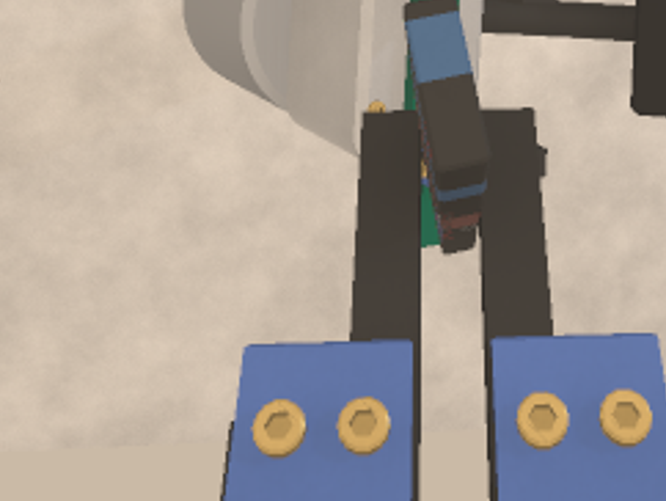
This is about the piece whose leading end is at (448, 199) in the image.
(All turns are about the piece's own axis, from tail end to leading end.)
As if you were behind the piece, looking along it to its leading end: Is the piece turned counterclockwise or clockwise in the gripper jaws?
Counterclockwise
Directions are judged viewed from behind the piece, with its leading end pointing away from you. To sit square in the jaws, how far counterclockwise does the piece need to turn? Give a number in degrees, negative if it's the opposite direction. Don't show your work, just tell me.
-11
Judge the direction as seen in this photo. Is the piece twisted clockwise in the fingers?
No
